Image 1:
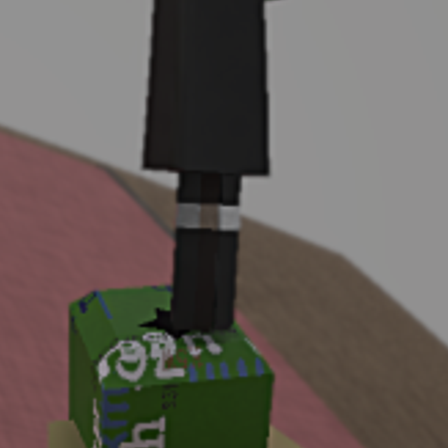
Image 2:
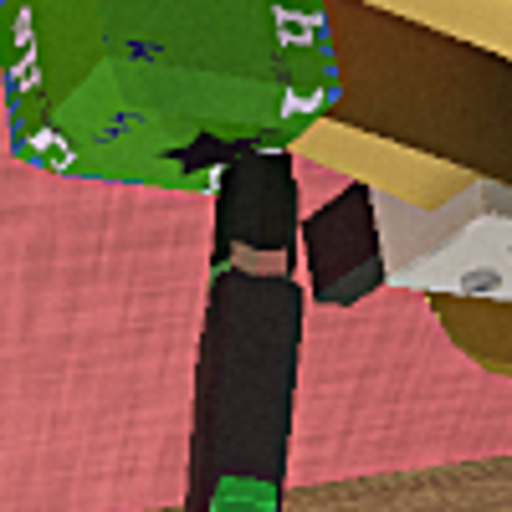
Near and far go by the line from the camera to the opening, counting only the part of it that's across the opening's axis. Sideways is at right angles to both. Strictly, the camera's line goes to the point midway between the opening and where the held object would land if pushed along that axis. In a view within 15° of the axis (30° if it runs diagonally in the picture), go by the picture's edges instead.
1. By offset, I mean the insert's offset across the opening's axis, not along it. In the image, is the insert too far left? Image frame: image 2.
No

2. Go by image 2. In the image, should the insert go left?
Yes

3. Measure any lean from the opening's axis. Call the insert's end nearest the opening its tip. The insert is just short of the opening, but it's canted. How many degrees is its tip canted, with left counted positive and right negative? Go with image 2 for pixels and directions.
-11°

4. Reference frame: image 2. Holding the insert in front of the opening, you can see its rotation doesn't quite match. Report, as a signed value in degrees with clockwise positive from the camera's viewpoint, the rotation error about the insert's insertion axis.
-22 degrees

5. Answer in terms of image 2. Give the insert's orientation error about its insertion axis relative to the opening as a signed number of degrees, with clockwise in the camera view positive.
-22°

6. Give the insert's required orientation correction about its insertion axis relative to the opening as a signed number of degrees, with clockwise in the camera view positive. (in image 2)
22°

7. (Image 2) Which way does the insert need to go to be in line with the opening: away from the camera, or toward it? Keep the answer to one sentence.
It needs to go toward the camera.

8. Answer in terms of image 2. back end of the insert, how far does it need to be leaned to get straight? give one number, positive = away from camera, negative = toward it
+15°

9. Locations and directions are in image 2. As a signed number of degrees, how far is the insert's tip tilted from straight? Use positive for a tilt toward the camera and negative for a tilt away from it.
-15°
